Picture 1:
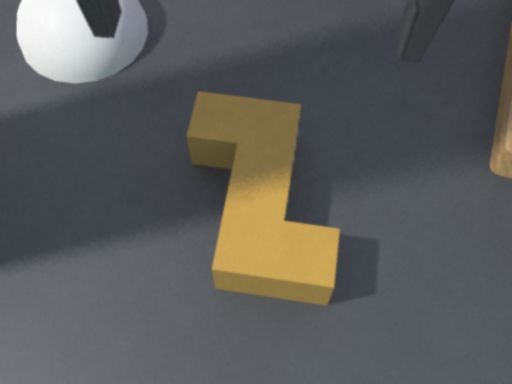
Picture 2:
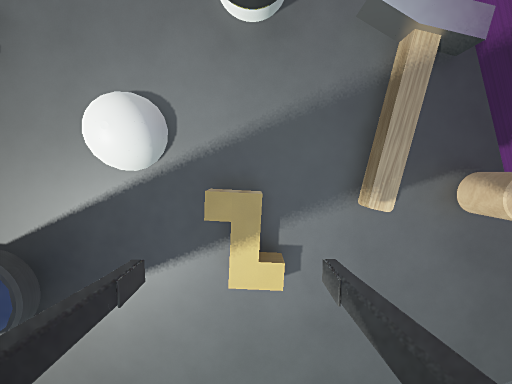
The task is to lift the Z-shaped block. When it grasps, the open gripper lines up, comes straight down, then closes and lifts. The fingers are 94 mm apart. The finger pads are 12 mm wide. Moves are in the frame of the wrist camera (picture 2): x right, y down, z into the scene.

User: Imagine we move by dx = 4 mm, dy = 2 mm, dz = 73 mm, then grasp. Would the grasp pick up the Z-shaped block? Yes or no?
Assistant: No

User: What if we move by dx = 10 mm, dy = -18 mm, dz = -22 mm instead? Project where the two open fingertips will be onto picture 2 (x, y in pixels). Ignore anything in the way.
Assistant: (142, 247) and (361, 246)

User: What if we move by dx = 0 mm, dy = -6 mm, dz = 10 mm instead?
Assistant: (153, 254) and (317, 254)
